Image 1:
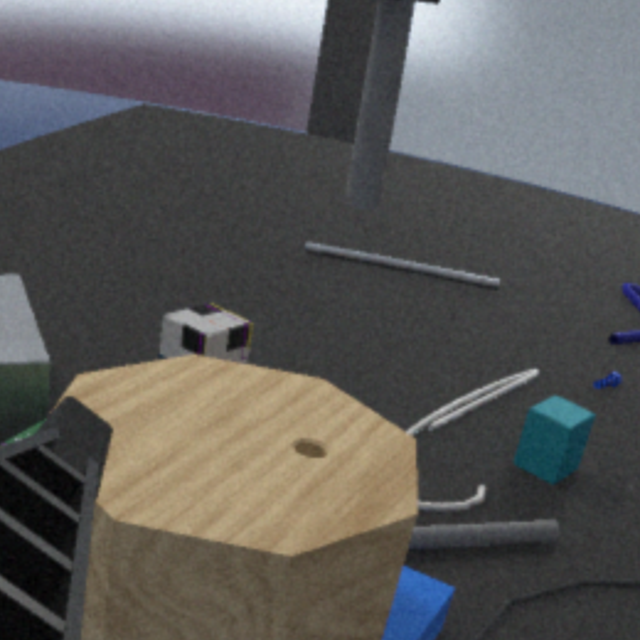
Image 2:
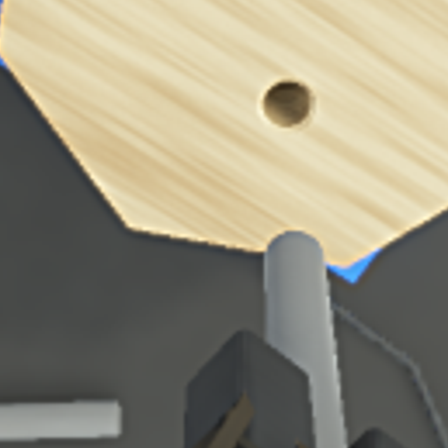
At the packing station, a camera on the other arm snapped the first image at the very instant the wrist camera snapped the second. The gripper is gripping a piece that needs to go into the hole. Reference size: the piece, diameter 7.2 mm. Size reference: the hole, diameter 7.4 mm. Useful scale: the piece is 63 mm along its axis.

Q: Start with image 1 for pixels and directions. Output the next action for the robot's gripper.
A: Move the piece 1 mm to the left. Then guide it straight in.

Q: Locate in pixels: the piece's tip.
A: (361, 204)

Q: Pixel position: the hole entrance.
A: (311, 447)

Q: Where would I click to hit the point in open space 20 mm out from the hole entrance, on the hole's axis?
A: (327, 368)

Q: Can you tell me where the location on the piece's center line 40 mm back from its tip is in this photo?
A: (395, 12)

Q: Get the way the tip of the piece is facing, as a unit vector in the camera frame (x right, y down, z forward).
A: [-0.12, 0.87, 0.49]

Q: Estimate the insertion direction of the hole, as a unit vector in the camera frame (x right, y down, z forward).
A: [-0.12, 0.87, 0.49]

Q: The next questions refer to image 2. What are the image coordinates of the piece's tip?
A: (294, 258)

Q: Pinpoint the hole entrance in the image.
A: (286, 105)

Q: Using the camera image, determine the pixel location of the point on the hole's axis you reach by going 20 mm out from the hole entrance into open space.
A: (290, 149)

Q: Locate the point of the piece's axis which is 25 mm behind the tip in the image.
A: (300, 352)

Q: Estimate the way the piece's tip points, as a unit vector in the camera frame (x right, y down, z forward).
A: [0.01, -0.39, 0.92]

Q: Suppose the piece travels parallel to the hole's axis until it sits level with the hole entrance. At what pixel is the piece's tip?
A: (283, 109)

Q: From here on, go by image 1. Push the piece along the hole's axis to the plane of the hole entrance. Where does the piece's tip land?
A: (314, 449)
